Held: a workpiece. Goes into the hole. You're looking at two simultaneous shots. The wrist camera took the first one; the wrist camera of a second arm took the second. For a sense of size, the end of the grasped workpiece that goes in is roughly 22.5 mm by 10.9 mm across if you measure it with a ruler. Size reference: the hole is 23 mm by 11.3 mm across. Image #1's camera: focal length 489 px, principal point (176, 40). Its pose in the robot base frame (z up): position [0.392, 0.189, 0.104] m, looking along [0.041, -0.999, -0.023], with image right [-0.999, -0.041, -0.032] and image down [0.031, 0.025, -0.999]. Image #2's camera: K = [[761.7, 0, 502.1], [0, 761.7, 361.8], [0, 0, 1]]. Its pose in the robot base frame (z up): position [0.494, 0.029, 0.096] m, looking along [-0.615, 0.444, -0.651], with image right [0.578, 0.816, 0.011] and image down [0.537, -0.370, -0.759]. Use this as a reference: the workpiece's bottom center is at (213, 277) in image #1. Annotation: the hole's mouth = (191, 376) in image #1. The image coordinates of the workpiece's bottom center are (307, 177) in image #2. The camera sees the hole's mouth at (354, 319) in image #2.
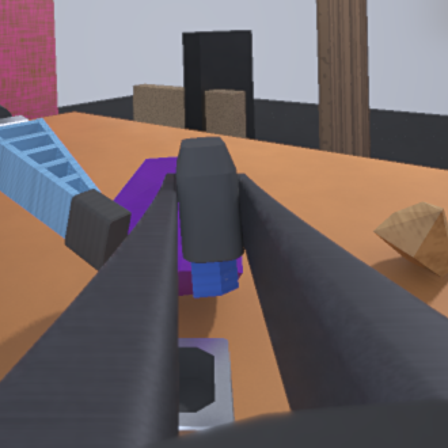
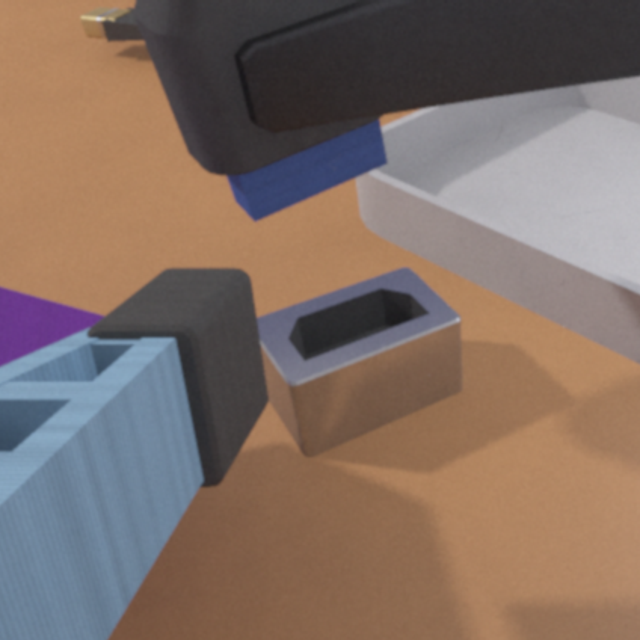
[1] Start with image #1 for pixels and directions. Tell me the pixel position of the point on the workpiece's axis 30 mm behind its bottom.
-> (203, 156)
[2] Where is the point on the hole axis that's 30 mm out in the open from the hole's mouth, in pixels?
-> (188, 258)
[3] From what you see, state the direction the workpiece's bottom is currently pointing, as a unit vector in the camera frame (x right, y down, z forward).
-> [0.08, 0.99, -0.09]
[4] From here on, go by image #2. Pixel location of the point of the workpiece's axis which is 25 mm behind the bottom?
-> (261, 11)
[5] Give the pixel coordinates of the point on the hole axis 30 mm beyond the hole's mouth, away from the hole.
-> (330, 153)
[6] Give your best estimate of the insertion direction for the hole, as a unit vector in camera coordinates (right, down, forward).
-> [-0.01, 0.76, 0.65]
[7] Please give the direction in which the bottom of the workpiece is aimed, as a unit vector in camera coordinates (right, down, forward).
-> [0.05, 0.68, 0.73]
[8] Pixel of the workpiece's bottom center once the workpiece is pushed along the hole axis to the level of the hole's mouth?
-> (328, 304)
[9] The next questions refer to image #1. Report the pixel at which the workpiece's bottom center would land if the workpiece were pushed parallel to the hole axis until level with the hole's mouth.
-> (216, 371)
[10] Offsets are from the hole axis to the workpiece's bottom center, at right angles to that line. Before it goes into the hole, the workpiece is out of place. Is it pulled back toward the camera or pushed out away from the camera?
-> Pushed out
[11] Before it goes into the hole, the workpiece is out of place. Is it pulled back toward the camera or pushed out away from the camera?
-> Pushed out
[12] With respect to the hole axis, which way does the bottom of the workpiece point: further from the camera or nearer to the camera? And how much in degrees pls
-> nearer, 6°
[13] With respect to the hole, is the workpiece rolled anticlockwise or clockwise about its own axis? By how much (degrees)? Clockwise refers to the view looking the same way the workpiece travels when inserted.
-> anticlockwise, 4°
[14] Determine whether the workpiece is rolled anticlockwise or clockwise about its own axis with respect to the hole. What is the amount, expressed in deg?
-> anticlockwise, 4°
